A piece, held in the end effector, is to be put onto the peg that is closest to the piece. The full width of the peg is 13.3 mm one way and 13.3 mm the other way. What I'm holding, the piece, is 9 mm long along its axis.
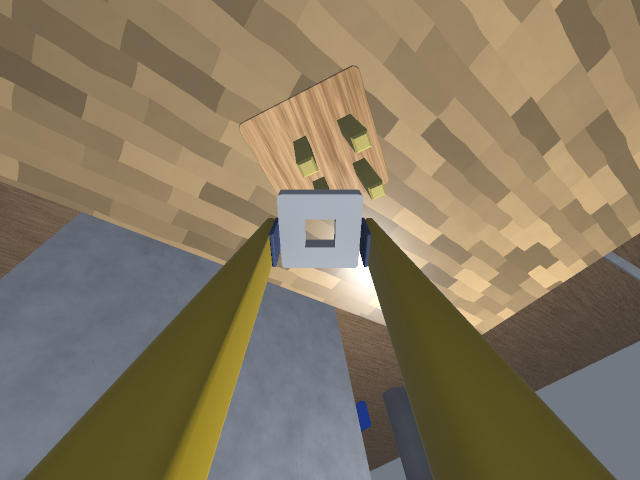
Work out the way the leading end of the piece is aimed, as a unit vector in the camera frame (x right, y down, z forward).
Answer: [0.00, -0.45, 0.89]

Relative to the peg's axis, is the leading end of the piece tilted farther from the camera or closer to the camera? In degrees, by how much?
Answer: 11° farther

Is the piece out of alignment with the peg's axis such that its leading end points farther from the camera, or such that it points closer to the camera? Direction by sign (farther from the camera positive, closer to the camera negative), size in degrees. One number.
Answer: 11

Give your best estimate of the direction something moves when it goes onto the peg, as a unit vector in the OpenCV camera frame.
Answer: [-0.12, -0.59, 0.80]

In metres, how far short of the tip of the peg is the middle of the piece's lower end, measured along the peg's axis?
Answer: 0.0801 m

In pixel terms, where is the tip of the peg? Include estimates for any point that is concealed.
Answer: (307, 168)

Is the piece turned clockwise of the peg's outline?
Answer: Yes.

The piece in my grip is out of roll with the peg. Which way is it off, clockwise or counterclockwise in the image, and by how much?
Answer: Clockwise, by 24°.

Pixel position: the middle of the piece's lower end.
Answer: (320, 226)

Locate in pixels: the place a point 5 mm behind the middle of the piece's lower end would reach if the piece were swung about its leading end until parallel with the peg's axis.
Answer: (321, 231)

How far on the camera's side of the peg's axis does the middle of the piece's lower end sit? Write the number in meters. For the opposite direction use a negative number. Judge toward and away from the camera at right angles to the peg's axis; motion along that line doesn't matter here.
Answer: -0.0011

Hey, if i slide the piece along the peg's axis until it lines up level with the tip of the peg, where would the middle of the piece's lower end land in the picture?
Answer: (307, 169)
